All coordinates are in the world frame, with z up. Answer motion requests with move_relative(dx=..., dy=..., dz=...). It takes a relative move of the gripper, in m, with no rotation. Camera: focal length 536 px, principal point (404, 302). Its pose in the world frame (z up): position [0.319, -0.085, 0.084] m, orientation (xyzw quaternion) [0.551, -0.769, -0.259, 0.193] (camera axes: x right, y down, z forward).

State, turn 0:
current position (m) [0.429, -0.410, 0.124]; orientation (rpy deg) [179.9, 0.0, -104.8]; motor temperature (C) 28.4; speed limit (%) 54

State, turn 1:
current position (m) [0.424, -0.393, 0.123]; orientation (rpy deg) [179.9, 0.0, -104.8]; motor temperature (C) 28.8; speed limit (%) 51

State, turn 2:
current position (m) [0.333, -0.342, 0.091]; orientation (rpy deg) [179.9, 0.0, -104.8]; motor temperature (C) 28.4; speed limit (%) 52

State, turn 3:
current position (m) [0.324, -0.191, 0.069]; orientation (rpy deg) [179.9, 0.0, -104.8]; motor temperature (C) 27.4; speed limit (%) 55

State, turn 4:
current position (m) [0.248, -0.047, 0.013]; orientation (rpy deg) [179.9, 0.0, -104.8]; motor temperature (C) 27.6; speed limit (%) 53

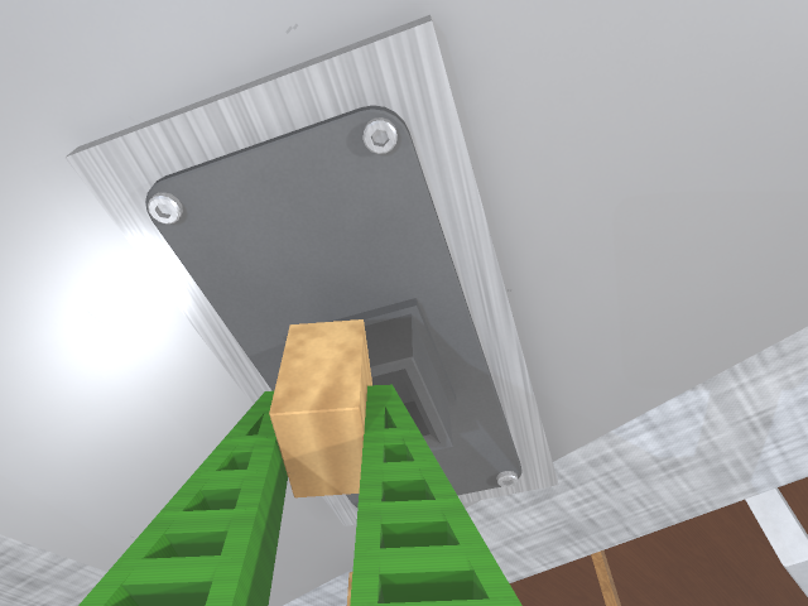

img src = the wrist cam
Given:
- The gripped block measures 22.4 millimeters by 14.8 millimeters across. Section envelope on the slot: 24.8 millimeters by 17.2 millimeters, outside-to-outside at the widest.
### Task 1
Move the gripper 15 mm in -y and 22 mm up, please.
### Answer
move_relative(dx=0.000, dy=-0.015, dz=0.022)

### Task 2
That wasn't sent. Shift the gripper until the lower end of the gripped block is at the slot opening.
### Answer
move_relative(dx=-0.026, dy=-0.001, dz=-0.005)
